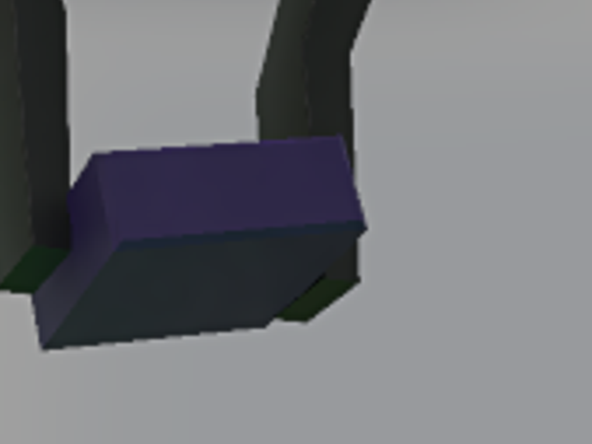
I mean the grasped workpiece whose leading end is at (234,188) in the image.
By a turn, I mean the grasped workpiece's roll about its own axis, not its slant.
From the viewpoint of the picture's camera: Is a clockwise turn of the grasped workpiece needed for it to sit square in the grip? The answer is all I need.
yes

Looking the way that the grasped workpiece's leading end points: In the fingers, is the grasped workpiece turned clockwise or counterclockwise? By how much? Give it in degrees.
clockwise, 10°

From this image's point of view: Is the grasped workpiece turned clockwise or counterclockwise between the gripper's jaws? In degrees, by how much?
counterclockwise, 10°
